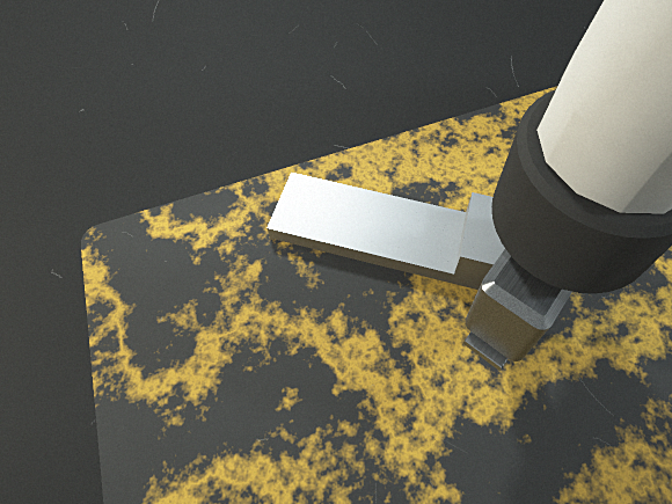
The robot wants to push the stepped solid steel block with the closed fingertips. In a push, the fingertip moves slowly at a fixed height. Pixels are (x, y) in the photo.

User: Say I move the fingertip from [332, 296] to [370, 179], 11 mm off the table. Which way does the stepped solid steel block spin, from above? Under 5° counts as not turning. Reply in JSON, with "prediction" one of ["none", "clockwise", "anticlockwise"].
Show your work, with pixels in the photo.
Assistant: In the photo, it goes mostly up.
The center of mass is at [415, 232].
The push's line passes left of the center of mass.
Pushing up, left of the center of mass, turns it clockwise.
Answer: {"prediction": "clockwise"}
